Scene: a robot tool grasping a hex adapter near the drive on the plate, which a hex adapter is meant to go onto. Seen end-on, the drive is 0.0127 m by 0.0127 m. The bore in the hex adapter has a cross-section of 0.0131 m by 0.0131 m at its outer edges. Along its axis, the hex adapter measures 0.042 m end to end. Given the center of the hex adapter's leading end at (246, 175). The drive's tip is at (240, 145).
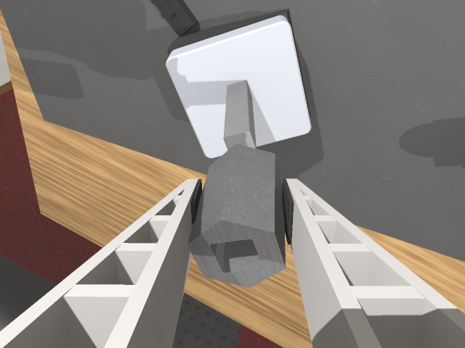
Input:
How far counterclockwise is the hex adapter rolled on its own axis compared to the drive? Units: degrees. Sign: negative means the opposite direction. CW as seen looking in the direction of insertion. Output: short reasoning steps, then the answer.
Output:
Across its leading end, its midline runs from (215, 180) to (279, 169)
Matched to the drive, that would run from (215, 181) to (279, 168)
So it's rolled about 1° clockwise
=> -1
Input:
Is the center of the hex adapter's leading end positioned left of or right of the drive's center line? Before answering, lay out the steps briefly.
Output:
Leading end at (246, 175), drive at (240, 145)
Gap along the axis ≈ 23.6 mm
Pushed straight on, it lands at (245, 144)
Its miss has a component of 5.3 px right
Scale that way ≈ 2.17 px/mm
Offset = 5.3 / 2.17 = 2.4 mm
=> Right
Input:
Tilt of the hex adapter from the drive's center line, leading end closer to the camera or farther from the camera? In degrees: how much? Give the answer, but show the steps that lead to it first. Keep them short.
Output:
If it were straight, the hex adapter would be seen about 37° from end-on
It's seen about 36° from end-on
Its rear end leans 37 - 36 = 1° closer to the camera, so its leading end points farther from the camera
=> Farther, 1°
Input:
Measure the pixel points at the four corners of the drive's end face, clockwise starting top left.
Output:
(222, 138), (249, 130), (257, 153), (231, 160)
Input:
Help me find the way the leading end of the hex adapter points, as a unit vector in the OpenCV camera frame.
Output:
[0.10, -0.57, 0.81]
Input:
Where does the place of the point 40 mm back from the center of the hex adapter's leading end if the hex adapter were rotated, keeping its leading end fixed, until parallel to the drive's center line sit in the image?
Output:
(249, 252)
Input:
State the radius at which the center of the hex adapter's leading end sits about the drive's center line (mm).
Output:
2.5 mm
